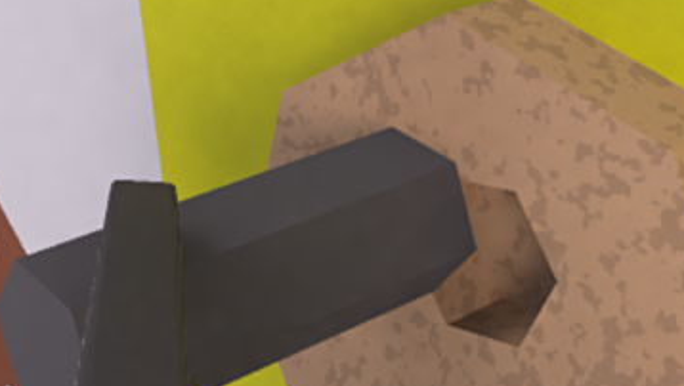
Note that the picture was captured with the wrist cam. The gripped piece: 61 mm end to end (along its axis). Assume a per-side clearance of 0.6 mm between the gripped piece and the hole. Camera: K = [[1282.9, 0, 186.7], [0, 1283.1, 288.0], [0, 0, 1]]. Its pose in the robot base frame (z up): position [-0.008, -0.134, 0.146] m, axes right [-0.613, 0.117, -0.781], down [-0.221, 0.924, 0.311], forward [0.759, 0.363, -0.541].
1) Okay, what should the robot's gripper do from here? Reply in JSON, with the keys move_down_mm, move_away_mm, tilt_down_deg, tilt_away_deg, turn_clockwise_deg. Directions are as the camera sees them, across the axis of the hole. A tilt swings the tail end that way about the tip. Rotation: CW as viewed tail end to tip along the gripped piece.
{"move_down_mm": 10.3, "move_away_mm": -7.1, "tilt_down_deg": 0, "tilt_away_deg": -3, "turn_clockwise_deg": -16}
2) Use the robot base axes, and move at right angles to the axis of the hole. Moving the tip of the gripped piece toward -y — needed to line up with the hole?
No
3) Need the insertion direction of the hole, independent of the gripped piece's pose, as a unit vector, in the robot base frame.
[0.00, 0.00, -1.00]
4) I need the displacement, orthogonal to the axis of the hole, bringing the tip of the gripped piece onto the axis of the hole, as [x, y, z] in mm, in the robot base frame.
[-11.2, 5.6, 0.0]
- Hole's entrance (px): (479, 261)
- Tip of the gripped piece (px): (413, 210)
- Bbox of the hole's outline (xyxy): [412, 177, 552, 344]
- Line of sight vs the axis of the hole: 45 deg
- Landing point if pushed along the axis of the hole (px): (416, 208)
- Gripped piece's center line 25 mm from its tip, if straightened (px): (283, 262)
